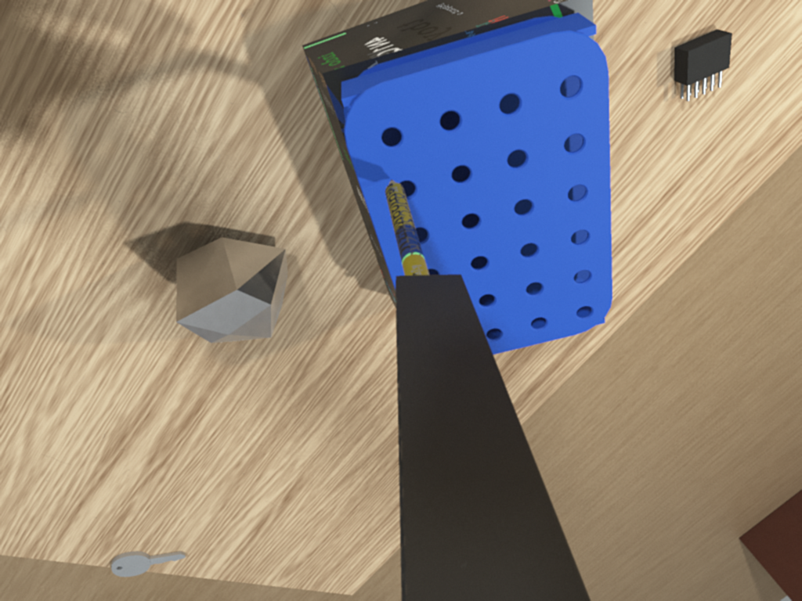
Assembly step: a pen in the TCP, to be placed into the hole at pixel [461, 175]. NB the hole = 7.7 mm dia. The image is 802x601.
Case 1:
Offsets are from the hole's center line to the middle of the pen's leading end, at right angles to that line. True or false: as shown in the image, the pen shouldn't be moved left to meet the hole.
True

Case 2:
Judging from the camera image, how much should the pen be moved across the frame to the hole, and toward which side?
26.7 mm toward the right

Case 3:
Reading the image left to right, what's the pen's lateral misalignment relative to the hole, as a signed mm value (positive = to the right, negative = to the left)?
-26.7 mm

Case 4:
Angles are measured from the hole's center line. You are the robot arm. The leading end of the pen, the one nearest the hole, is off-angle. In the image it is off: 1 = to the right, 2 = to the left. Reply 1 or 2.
2
